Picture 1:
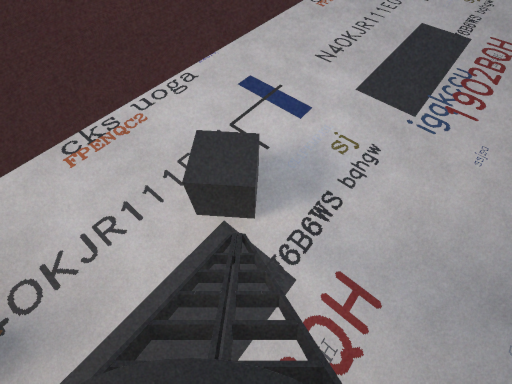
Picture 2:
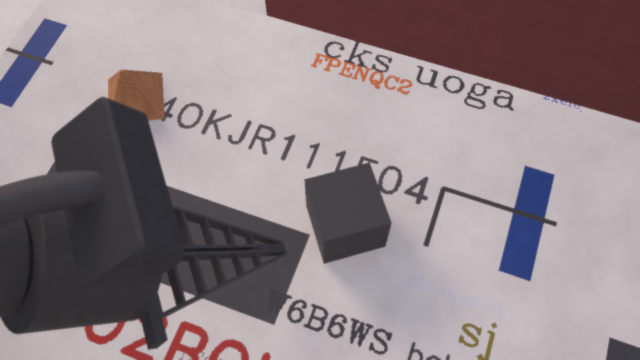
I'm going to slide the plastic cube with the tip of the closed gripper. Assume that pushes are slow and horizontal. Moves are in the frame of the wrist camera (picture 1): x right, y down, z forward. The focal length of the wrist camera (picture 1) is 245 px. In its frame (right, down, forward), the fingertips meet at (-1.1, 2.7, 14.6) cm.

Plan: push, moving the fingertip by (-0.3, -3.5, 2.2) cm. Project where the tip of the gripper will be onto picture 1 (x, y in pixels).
(235, 179)

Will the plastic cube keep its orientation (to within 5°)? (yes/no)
no

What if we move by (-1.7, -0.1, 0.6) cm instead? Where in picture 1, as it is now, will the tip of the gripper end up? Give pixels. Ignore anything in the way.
(211, 234)

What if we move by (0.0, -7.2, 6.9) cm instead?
(243, 141)
